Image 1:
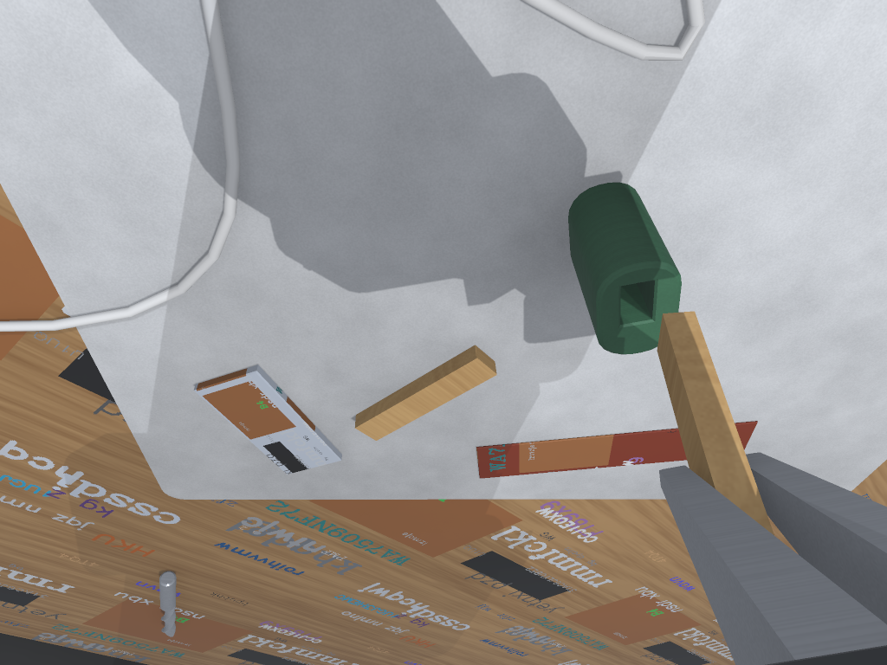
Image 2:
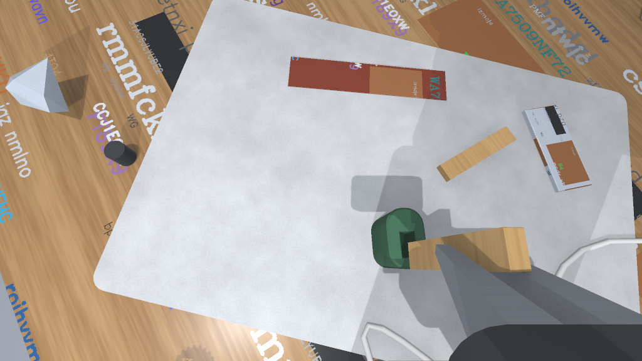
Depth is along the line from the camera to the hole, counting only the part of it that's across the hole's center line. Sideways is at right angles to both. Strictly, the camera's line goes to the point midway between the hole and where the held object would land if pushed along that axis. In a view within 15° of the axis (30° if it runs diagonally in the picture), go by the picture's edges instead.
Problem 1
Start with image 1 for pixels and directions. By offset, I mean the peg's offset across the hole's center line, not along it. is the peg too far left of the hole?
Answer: no

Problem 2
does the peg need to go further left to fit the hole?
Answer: yes

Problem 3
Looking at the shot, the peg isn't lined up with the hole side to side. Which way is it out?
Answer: Right

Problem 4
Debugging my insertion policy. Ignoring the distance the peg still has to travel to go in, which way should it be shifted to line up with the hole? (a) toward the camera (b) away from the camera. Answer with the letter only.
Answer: b

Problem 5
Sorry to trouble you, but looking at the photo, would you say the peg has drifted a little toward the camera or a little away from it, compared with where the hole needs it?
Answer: toward

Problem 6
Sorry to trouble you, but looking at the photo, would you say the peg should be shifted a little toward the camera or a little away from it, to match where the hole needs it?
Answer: away

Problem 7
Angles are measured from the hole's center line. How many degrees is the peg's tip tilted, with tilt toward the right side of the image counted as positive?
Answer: 5°

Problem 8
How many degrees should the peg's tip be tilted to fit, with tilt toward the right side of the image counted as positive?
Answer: -5°

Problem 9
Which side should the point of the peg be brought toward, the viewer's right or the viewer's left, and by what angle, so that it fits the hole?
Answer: The viewer's left, 5°
